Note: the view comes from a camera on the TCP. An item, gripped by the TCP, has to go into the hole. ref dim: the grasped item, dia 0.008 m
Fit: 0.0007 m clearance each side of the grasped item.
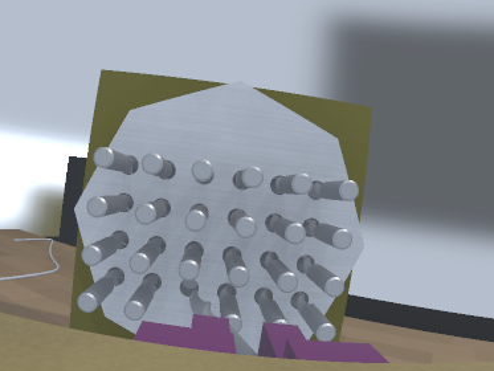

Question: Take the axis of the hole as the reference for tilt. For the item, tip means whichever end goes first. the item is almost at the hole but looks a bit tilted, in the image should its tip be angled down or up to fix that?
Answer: its tip should be angled down.
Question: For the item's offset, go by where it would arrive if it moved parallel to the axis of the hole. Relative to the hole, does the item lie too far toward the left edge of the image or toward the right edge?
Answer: It lies too far toward the right edge.
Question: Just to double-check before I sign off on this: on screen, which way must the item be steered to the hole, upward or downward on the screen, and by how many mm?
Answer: Downward, 3 mm
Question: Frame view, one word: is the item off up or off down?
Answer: up
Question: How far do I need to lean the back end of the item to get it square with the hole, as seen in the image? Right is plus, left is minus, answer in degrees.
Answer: -15.1°
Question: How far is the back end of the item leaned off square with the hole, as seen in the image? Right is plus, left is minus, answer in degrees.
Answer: 15.1°
